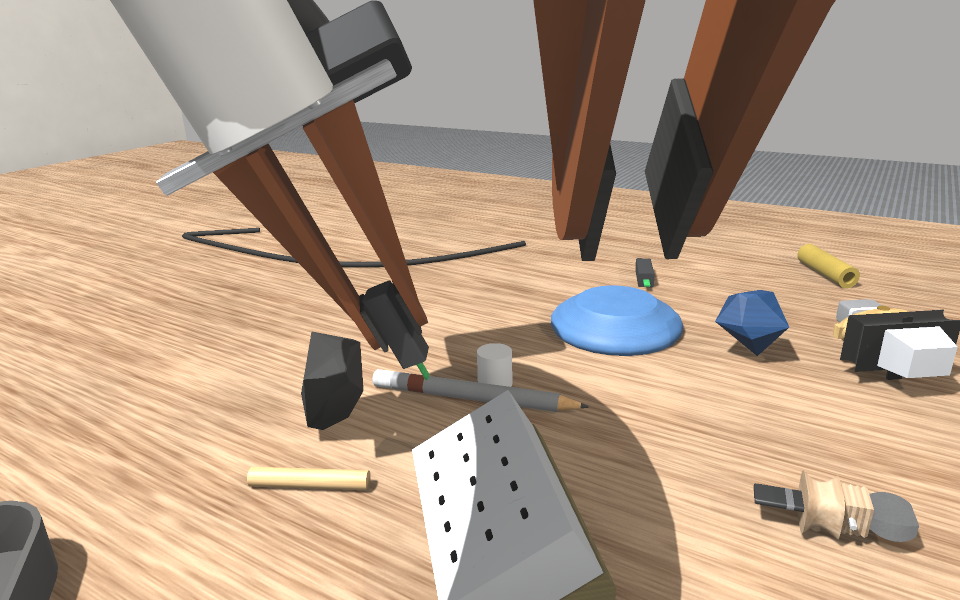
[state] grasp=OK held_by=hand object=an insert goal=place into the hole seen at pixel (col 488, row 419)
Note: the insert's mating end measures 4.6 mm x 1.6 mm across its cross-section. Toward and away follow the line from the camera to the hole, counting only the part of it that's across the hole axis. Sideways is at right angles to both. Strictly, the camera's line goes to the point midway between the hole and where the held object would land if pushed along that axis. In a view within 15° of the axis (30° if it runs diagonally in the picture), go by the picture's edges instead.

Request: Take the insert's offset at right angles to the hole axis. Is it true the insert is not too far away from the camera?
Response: No

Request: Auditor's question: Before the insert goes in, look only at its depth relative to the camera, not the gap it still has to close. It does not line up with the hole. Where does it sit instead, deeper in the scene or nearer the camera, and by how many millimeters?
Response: Deeper in the scene, 17 mm

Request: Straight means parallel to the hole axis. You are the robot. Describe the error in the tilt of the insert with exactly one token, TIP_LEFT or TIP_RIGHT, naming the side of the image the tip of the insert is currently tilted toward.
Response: TIP_LEFT

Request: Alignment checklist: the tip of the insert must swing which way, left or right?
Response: right

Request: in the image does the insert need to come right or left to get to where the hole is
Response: right
